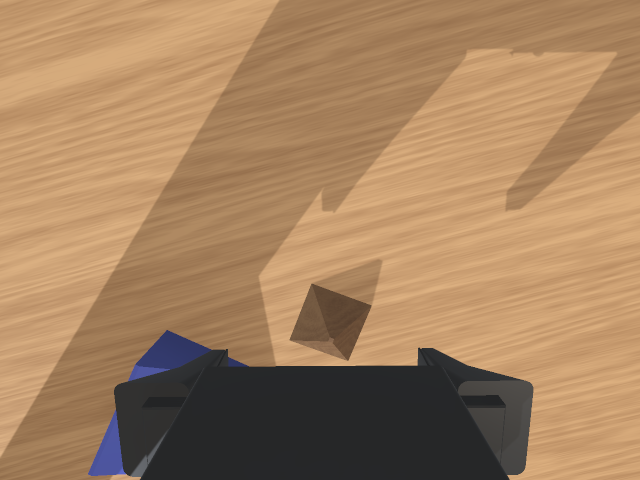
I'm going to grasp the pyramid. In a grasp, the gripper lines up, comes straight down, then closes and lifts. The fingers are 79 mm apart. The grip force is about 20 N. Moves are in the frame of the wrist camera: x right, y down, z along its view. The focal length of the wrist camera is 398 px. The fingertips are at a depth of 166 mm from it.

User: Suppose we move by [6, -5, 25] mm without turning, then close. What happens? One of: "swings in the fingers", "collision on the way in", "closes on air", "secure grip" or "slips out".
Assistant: slips out
